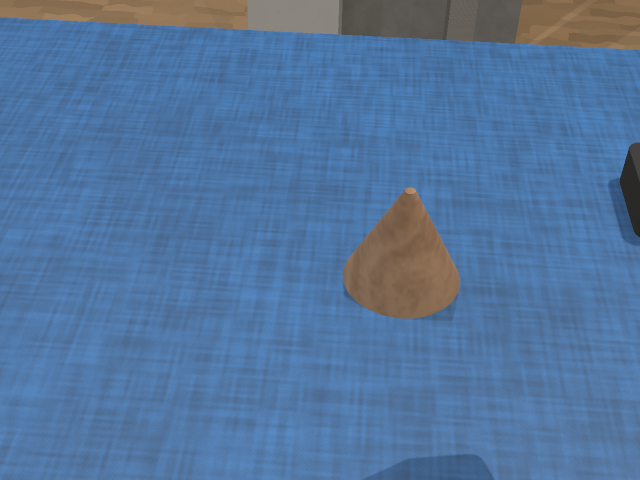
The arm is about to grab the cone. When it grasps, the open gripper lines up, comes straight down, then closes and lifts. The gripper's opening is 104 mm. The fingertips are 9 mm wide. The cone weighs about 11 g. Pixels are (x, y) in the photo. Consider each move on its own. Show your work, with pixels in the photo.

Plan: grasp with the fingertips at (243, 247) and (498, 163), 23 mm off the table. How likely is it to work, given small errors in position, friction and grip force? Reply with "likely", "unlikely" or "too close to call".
Way in: clear.
Between the pads: nothing. They close 2 mm to the side of it.
Answer: unlikely

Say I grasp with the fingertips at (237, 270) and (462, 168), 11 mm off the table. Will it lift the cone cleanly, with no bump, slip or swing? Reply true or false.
Way in: clear.
Between the pads: nothing. They close 6 mm to the side of it.
Answer: false
